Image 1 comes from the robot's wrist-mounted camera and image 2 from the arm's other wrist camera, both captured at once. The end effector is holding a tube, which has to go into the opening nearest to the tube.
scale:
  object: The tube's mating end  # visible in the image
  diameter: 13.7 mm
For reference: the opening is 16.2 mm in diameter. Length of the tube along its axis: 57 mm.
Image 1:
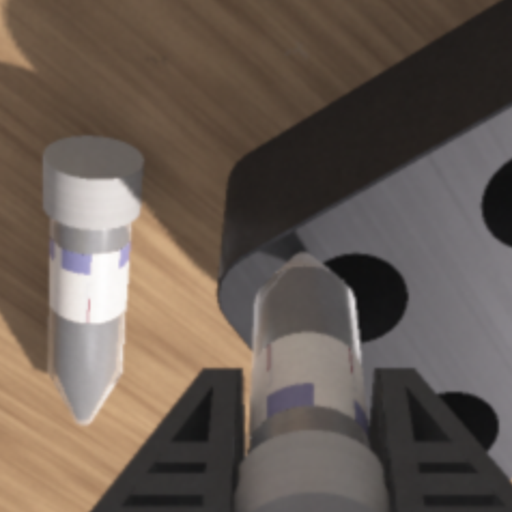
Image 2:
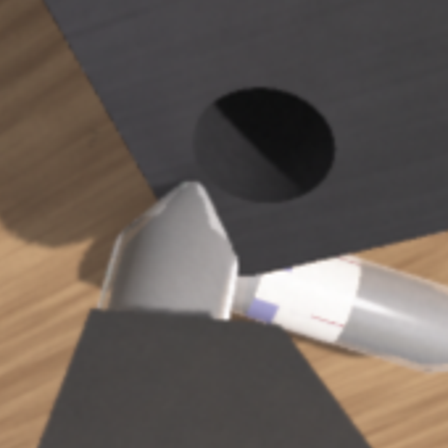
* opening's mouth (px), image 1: [354, 299]
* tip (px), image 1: [303, 262]
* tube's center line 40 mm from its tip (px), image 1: [309, 443]
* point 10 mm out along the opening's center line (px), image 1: [358, 338]
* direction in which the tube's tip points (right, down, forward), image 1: [0.00, -0.55, 0.83]
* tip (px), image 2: [191, 192]
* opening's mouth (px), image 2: [263, 147]
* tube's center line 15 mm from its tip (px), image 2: [171, 278]
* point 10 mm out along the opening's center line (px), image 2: [253, 202]
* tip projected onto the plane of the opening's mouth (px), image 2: [192, 187]
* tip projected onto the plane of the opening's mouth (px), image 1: [302, 259]
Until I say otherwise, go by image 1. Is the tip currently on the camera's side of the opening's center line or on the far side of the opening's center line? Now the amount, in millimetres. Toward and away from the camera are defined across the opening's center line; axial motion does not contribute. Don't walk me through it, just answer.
camera's side, 7.7 mm
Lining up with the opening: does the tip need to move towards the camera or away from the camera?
away
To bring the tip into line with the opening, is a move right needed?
yes
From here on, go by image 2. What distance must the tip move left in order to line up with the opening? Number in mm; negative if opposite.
-7.1
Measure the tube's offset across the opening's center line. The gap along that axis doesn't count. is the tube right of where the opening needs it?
no
